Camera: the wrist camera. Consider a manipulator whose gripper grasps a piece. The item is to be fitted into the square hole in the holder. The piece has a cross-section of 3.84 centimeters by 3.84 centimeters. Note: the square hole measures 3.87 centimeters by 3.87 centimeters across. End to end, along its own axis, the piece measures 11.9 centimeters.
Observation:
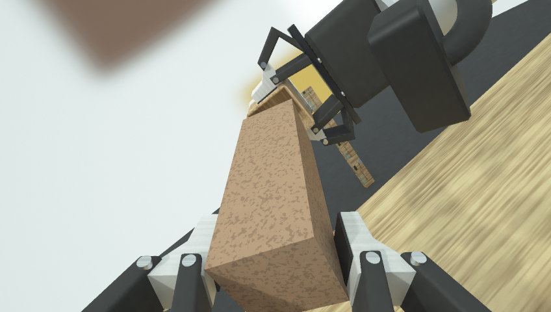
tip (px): (277, 131)
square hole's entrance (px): (280, 120)
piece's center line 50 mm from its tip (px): (278, 170)
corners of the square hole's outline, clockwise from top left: (248, 116), (284, 87), (312, 123), (277, 148)
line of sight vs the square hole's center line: 20.3°
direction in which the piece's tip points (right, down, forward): [0.00, -0.53, 0.85]
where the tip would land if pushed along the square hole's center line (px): (278, 118)

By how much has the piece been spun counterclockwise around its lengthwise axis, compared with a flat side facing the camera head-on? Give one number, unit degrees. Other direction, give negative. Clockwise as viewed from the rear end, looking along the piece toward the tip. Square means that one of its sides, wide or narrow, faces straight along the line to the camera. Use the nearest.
+23.4

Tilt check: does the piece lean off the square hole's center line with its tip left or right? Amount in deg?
left, 1.3°

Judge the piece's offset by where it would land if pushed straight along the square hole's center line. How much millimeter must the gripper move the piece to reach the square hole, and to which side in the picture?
1.9 mm to the right

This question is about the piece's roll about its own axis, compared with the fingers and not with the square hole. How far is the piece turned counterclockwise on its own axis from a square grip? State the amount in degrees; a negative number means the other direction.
+23.3

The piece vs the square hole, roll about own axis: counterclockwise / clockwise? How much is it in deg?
clockwise, 14.9°

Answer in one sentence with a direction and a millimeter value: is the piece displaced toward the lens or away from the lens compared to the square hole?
It is displaced 1.6 mm toward the lens.

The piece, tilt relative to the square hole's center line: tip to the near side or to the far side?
near side

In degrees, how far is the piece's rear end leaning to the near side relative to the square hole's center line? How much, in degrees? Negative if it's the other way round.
-3.9
